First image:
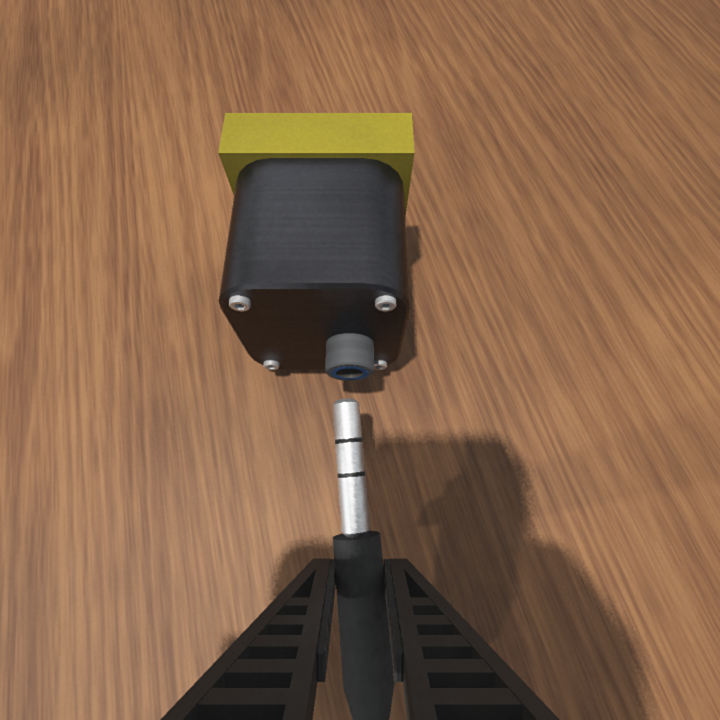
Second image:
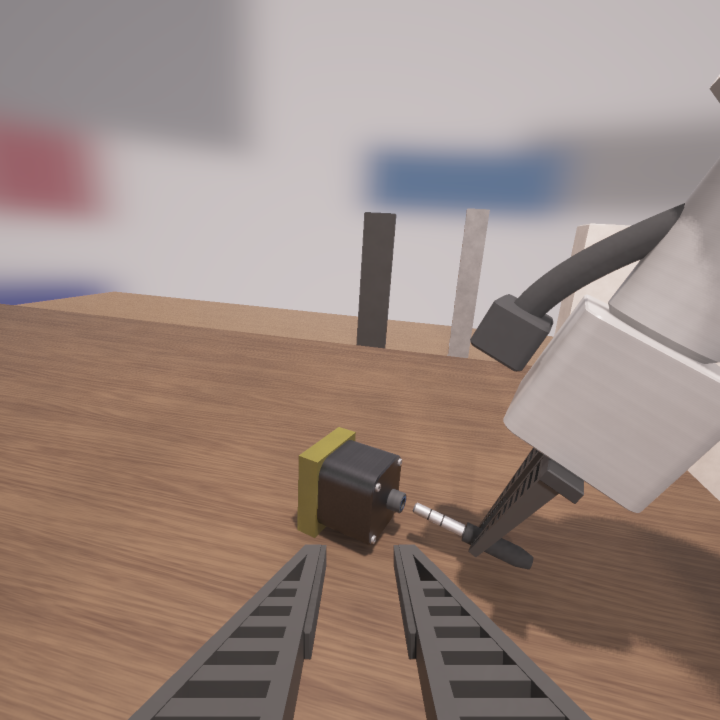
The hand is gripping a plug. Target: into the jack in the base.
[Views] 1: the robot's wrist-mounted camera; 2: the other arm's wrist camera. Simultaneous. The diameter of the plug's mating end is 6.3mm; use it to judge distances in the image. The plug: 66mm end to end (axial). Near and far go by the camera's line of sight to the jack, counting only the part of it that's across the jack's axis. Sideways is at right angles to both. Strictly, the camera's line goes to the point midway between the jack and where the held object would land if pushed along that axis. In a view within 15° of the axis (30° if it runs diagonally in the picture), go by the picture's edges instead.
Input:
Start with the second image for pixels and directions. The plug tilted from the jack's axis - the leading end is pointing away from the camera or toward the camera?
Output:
toward

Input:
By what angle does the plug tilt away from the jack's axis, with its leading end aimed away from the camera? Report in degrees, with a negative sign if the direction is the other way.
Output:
-10

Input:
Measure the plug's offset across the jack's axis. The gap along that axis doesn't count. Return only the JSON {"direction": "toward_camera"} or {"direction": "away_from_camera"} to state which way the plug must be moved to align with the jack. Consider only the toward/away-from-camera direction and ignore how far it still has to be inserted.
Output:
{"direction": "away_from_camera"}

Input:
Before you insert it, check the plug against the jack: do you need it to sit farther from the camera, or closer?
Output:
Farther

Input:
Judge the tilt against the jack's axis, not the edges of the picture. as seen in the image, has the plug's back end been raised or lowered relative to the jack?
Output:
it's been lowered.

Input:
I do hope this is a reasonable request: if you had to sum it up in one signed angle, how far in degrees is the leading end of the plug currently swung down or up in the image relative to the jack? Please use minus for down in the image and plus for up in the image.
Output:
+5°

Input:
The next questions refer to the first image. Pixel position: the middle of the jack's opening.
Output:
[349, 373]

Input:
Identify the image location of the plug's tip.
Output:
[345, 400]

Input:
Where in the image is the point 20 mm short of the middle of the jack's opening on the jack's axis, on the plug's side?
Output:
[348, 455]

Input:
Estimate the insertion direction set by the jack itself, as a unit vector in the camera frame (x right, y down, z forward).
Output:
[0.00, -0.92, 0.39]

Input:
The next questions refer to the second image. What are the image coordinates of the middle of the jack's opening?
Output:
[403, 503]

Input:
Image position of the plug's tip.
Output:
[414, 507]

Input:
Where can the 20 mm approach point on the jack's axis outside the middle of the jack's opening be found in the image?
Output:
[435, 515]

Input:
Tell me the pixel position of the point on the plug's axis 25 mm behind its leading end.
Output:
[455, 527]

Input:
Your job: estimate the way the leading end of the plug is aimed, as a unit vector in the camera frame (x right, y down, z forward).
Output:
[-0.89, -0.33, 0.30]

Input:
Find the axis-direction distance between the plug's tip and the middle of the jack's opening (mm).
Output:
7.2 mm

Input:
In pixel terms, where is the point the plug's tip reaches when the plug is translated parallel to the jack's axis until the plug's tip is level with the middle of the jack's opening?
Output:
[402, 502]

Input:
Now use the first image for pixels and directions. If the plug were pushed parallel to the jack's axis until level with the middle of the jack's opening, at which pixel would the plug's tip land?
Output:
[345, 371]

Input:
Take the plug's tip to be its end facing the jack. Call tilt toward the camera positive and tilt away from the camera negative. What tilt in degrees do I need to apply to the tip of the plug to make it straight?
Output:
-10°

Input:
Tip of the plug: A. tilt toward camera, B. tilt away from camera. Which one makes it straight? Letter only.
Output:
B
